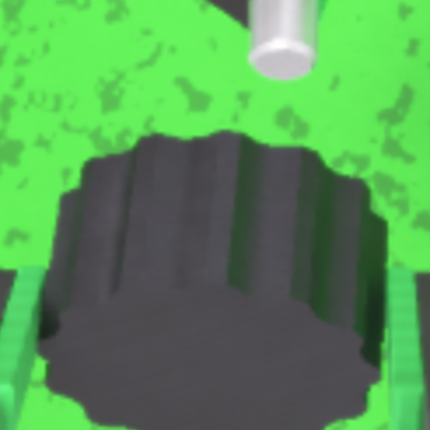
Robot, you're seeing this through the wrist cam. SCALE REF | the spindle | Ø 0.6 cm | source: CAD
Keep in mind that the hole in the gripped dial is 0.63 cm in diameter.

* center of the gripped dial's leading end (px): [223, 223]
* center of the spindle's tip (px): [283, 64]
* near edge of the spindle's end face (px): [284, 49]
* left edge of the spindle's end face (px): [254, 64]
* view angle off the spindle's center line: 58°
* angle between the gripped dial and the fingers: 35°
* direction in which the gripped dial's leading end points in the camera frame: [0.04, -0.74, 0.67]
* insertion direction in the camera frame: [-0.01, -0.79, 0.62]
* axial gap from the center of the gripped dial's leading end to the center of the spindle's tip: 12.1 mm
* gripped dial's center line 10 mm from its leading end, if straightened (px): [219, 331]
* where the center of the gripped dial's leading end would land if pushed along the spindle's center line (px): [228, 102]
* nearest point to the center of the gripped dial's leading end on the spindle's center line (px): [280, 187]
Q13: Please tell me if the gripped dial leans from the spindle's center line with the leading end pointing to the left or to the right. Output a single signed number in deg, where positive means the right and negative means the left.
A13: +3
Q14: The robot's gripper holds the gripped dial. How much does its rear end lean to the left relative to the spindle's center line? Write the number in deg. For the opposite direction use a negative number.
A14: +3
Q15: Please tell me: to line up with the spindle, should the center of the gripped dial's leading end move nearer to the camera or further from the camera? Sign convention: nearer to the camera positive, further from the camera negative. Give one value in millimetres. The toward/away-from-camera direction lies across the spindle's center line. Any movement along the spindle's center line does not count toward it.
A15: +6.4
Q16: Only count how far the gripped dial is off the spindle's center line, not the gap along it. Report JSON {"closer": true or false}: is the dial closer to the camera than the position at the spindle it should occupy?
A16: {"closer": false}
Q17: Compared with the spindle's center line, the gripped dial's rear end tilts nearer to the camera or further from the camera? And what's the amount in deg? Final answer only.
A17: nearer, 4°
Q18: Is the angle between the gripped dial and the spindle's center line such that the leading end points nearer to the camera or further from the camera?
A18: further
